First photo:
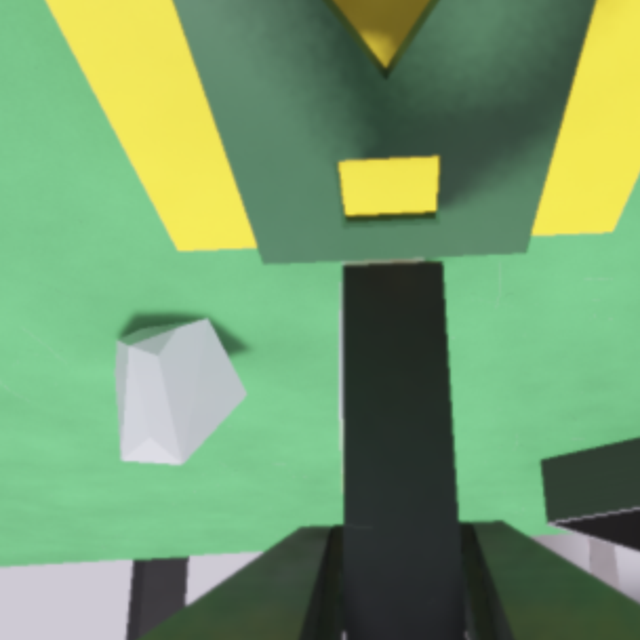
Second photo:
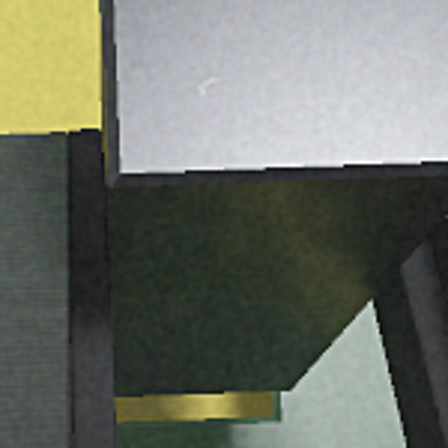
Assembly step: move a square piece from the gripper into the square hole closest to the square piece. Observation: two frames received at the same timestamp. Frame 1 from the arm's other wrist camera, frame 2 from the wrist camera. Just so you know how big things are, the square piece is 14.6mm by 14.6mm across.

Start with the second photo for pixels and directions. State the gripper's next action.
It's lined up and straight, so slide it straight in.
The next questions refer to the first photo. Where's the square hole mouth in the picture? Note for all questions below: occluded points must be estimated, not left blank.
[389, 195]
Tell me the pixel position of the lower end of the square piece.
[393, 287]
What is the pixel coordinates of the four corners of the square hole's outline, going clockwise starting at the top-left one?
[338, 164], [439, 160], [435, 221], [346, 225]
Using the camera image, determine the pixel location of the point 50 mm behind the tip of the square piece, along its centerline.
[404, 625]
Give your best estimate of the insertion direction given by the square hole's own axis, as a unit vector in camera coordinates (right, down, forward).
[-0.02, -0.94, 0.34]
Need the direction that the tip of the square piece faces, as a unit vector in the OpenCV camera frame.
[-0.02, -0.94, 0.34]
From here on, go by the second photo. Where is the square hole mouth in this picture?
[186, 334]
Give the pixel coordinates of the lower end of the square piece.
[195, 306]
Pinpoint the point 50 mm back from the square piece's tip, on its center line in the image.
[245, 139]
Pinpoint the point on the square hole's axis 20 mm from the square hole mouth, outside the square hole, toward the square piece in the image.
[197, 295]
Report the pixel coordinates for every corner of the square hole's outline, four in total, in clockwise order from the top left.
[98, 255], [266, 249], [274, 415], [105, 421]
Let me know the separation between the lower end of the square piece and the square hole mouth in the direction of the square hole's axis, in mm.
17.3 mm
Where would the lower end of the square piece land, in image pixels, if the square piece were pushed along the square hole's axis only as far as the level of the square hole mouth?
[186, 338]
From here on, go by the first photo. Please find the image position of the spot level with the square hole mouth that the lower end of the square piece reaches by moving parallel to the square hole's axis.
[390, 193]
